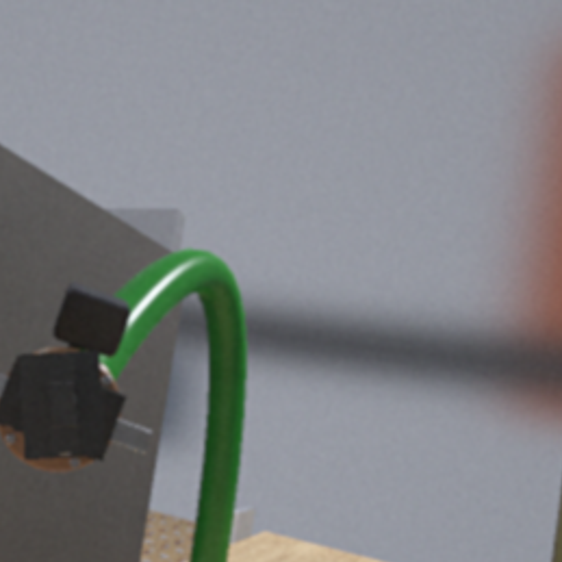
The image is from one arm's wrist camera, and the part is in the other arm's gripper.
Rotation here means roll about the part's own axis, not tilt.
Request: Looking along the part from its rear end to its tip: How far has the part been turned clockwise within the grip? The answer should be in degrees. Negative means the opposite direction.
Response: 24

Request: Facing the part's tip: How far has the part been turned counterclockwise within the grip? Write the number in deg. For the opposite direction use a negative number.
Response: 24

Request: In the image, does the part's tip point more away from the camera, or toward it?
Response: Toward

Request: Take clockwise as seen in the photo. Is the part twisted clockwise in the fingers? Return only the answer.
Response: No
